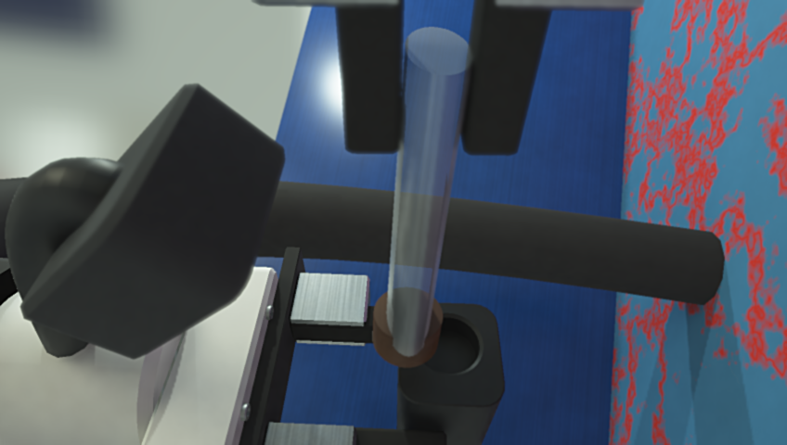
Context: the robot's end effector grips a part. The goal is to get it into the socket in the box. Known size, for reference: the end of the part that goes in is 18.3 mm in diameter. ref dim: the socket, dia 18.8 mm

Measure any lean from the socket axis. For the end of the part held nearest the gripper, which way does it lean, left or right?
right
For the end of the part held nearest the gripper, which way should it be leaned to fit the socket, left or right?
left
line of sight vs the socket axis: 28.6°
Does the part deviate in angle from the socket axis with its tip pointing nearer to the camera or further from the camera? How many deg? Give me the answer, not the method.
nearer, 8.7°
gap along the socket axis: 11 mm
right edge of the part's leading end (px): (435, 345)
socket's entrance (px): (449, 342)
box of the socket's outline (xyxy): [418, 315, 480, 371]
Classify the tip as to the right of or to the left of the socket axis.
left
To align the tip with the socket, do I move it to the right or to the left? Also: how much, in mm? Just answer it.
right, 13 mm
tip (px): (405, 340)
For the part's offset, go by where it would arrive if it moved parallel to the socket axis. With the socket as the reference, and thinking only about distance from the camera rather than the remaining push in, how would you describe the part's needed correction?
Further from the camera
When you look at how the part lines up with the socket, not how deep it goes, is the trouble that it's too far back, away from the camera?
No
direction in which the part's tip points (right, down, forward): [-0.05, 0.77, 0.64]
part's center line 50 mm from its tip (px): (421, 197)
